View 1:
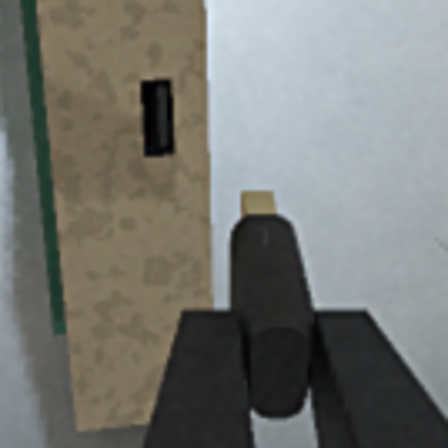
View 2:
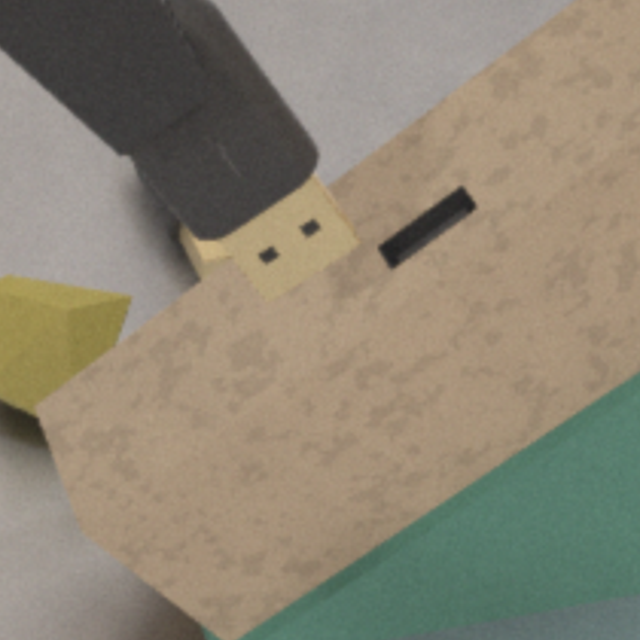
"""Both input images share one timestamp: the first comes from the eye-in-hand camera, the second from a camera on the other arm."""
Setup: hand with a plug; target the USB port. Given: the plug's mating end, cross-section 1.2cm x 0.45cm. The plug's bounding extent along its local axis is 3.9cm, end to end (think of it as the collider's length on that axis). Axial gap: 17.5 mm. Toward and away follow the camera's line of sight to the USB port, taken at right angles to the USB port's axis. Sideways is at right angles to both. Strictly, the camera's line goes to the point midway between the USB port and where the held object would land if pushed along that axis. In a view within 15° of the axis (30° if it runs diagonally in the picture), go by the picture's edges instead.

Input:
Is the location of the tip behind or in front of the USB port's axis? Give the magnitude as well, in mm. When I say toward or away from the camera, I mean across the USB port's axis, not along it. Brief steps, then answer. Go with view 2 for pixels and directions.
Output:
View 2: tip at [310, 263], USB port at [426, 227]
View 1: tip at [255, 230], USB port at [158, 118]
Let g be the gap along the axis, d the offset away from view 2's camera, and s the offset to the right in view 2
s ≈ -12.3 mm
In view 2 it looks 5.1 mm out along the axis: 0.7 g + 0.71 d + 0.03 s = 5.1
In view 1 it looks 7.9 mm across the axis (right is positive): -0.99 d + 0.14 s = 7.9
Solving: g = 17.7 mm, d = -9.7 mm
=> In front, 9.7 mm
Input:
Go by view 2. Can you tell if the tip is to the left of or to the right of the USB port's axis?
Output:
Left
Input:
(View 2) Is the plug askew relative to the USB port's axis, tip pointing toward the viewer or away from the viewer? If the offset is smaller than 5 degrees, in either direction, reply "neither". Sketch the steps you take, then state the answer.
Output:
If it were straight, the plug would be seen about 46° from end-on
It's seen about 53° from end-on
Its back end leans 53 - 46 = 7° away from the viewer, so its tip points toward the viewer
=> Toward
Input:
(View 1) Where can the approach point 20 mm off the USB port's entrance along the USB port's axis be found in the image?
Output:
[176, 172]
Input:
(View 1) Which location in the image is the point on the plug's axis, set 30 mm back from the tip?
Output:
[272, 334]
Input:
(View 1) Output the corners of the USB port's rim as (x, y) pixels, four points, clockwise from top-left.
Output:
[140, 80], [172, 77], [175, 155], [144, 158]
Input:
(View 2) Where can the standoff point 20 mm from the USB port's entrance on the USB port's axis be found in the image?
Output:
[346, 130]
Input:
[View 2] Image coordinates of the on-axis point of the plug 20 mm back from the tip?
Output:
[216, 141]
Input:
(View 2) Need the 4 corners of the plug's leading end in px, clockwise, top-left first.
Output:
[259, 282], [352, 222], [362, 244], [268, 305]
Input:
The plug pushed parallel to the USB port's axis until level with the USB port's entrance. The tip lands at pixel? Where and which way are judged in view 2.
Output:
[383, 343]
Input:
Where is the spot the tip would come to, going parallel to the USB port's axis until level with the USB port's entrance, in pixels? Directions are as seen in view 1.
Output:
[233, 179]
